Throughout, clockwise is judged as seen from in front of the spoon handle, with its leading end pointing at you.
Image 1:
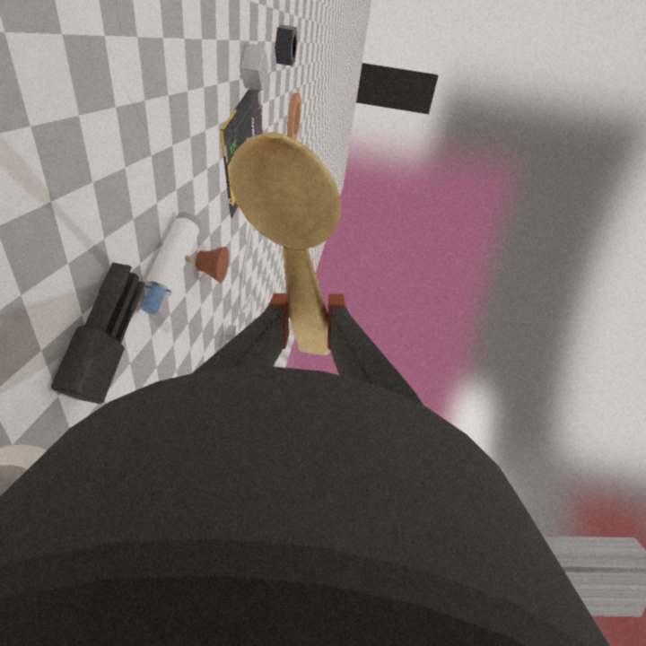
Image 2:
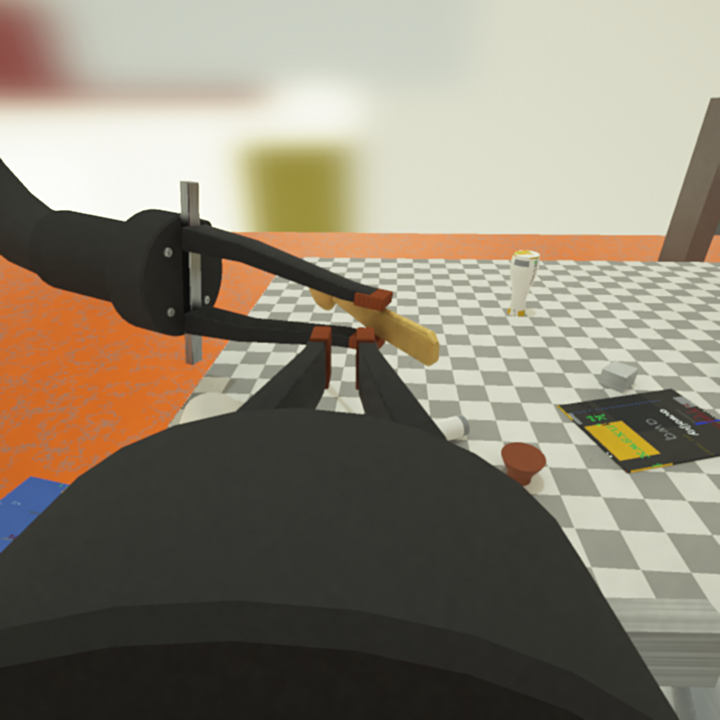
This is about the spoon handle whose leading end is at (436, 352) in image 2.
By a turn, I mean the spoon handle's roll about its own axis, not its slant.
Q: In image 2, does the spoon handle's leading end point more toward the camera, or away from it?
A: Toward
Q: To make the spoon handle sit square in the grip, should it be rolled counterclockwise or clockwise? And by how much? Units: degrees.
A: 9° clockwise
